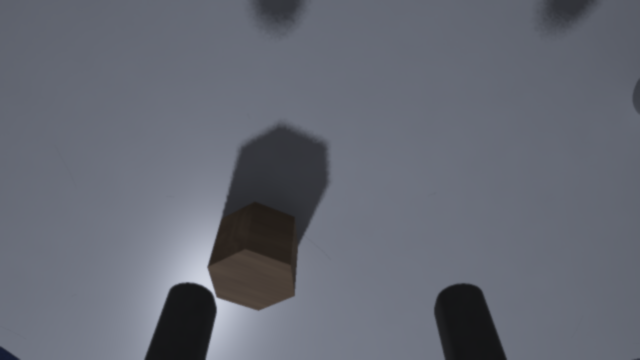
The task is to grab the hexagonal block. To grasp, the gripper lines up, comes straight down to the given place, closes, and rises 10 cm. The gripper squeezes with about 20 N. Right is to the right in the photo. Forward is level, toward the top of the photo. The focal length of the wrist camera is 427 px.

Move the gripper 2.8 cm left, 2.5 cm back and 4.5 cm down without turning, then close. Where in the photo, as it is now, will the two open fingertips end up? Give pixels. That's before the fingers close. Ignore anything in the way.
(179, 250) and (336, 250)

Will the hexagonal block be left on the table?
No.

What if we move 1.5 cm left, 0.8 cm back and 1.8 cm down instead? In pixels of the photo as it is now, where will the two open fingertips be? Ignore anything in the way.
(186, 273) and (376, 274)

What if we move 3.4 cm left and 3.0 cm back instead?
(133, 355) and (324, 356)

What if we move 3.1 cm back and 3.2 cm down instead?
(243, 284) and (406, 284)

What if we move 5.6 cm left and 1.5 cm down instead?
(59, 263) and (258, 263)

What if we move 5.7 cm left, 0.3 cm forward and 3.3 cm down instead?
(79, 221) and (261, 221)
